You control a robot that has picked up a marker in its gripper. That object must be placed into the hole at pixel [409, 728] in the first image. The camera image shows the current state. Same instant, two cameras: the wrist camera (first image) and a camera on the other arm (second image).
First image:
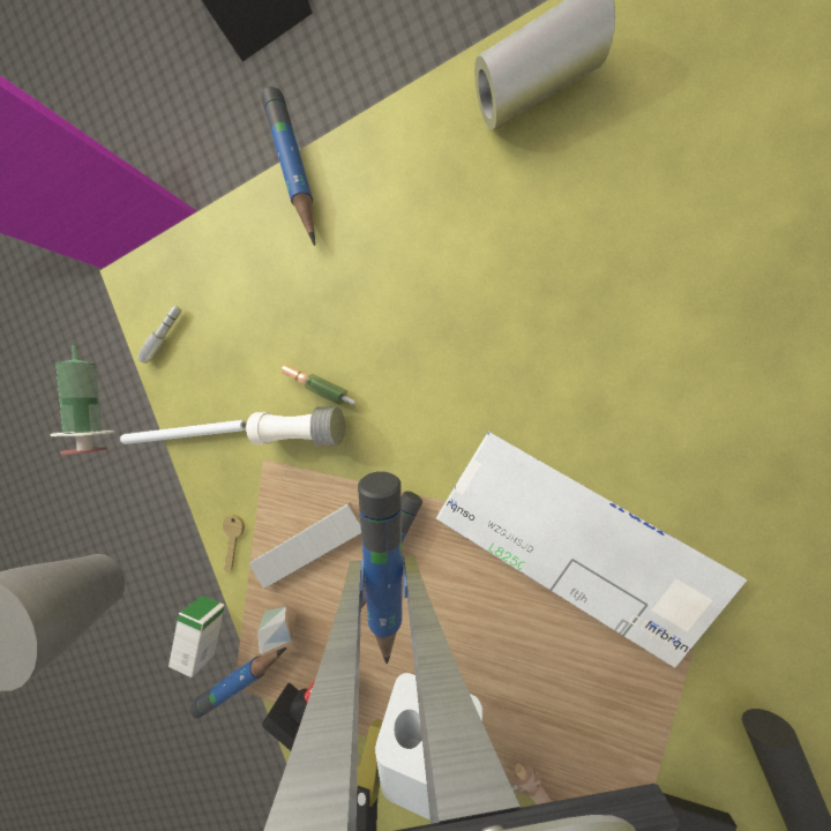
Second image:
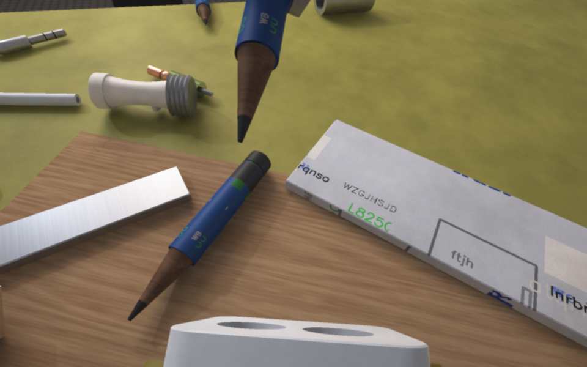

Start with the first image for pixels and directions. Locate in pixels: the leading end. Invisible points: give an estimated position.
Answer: (386, 662)
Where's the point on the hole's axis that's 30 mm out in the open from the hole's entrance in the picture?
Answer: (406, 695)
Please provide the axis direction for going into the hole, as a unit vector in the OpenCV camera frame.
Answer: [0.04, 0.93, 0.36]
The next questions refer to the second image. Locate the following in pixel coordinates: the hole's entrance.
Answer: (251, 325)
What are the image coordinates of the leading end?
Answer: (240, 141)
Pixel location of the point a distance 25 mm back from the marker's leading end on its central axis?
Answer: (252, 77)
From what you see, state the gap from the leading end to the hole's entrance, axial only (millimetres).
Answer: 52 mm
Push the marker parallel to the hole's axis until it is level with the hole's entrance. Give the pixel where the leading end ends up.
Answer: (214, 322)
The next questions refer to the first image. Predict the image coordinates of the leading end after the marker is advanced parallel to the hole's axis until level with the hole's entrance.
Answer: (393, 721)
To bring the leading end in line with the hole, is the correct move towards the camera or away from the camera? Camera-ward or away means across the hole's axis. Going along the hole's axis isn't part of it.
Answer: towards
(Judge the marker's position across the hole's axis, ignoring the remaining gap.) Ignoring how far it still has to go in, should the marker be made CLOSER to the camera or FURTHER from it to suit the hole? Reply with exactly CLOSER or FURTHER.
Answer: CLOSER
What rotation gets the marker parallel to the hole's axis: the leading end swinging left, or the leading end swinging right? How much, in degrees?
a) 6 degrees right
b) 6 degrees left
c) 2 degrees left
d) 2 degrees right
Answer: d
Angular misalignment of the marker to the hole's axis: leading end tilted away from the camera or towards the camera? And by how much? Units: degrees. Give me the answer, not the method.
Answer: away, 3 degrees
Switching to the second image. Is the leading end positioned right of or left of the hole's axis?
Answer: left
